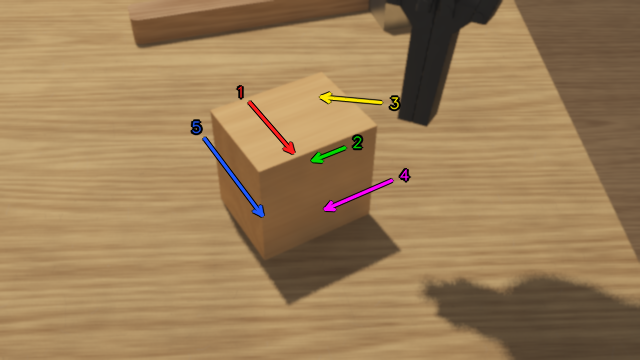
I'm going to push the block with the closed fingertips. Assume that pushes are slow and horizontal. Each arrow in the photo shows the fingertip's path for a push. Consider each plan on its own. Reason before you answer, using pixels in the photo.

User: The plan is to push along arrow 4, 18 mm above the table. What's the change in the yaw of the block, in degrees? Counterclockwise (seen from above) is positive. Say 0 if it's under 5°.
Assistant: Center of mass: [293, 164]
Path: [391, 180] to [325, 209]
Looking along the push, its line passes 28 mm left of the center of mass.
Pushing on the left turns it clockwise.
Answer: -25

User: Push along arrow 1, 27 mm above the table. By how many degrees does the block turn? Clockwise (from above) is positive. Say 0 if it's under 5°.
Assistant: Center of mass: [293, 164]
Path: [249, 102] to [292, 152]
Looking along the push, its line passes 10 mm left of the center of mass.
Pushing on the left turns it clockwise.
Answer: 16
